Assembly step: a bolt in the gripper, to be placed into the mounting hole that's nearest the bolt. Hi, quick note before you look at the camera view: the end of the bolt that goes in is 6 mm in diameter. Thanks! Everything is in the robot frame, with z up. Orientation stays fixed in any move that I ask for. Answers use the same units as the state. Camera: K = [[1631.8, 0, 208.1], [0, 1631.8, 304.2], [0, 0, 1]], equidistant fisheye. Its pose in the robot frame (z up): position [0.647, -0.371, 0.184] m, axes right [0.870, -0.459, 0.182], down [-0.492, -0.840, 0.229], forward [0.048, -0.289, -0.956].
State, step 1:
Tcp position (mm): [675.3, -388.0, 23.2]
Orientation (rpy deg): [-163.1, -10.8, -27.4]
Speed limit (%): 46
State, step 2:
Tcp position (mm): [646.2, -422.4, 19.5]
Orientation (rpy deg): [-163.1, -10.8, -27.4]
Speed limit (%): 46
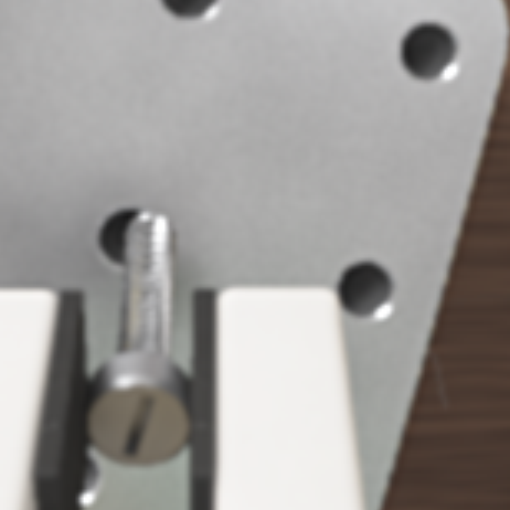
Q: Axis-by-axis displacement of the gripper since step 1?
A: [-29.1, -34.4, -3.7]
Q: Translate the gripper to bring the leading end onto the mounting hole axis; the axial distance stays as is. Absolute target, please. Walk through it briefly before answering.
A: Now at [646.2, -422.4, 19.5]
Move by [-2.8, 0.3, 0.0]
x: 646.2 - 2.8 = 643.4
y: -422.4 + 0.3 = -422.1
z: 19.5 + 0.0 = 19.5
Final answer: [643.4, -422.1, 19.5]
